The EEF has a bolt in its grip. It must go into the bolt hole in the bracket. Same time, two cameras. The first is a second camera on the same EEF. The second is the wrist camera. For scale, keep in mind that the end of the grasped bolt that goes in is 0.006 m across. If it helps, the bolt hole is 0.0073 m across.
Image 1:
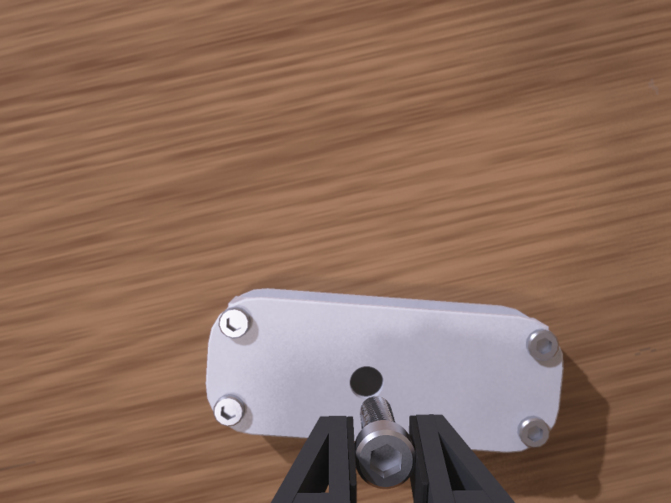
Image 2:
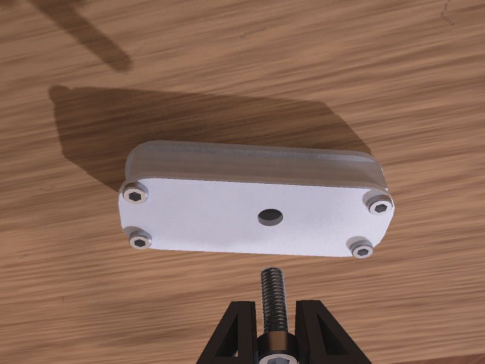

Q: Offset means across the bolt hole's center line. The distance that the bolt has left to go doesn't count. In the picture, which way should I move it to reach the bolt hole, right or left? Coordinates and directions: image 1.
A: left
